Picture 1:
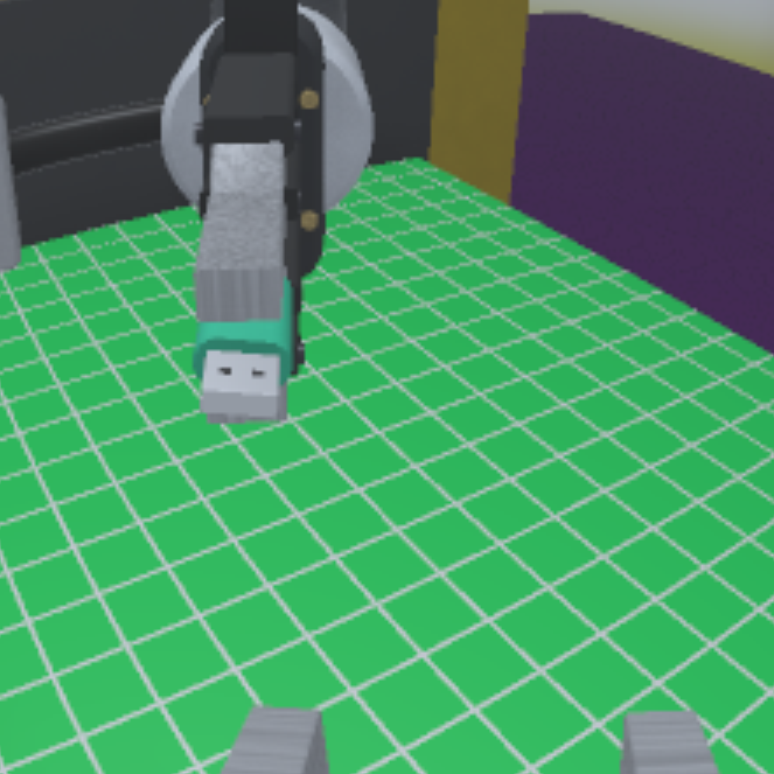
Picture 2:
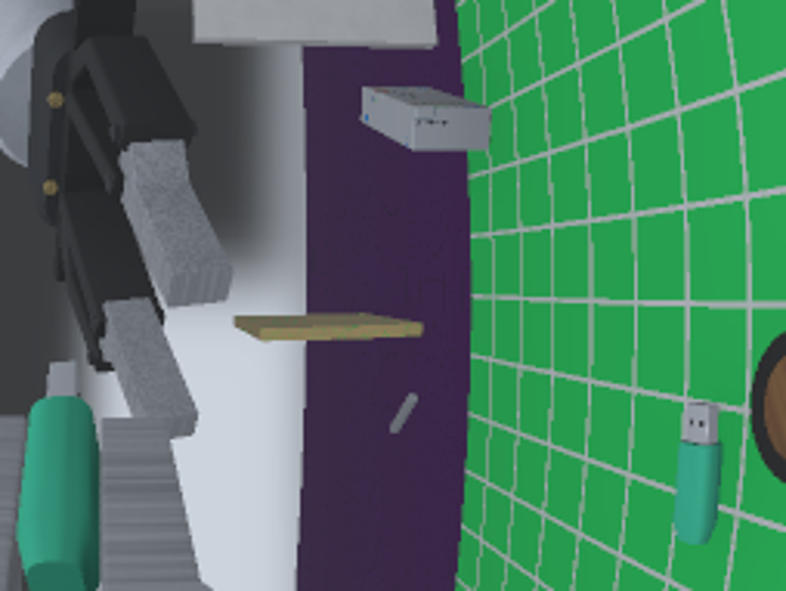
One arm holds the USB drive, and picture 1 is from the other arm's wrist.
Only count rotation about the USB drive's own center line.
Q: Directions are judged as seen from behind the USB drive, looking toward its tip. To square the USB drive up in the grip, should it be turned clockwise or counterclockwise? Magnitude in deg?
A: Clockwise, 7.7°
